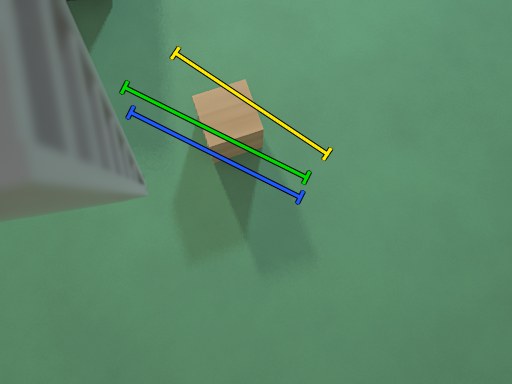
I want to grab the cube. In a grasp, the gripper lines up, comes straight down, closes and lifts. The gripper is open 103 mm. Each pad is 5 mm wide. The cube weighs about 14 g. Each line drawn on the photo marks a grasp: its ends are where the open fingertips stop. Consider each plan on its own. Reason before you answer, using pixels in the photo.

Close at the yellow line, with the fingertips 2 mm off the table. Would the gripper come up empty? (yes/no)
Open fingertips: (175, 53) and (327, 154)
Way in: clear.
The fingers overlap it by 26 mm from their tips.
They meet a corner or a slope.
That's too steep for friction to hold.
Answer: yes

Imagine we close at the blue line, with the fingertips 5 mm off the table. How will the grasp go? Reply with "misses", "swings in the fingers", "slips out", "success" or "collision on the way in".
Open fingertips: (130, 112) and (300, 197)
Way in: clear.
The fingers overlap it by 23 mm from their tips.
They meet a corner or a slope.
That's too steep for friction to hold.
Answer: slips out
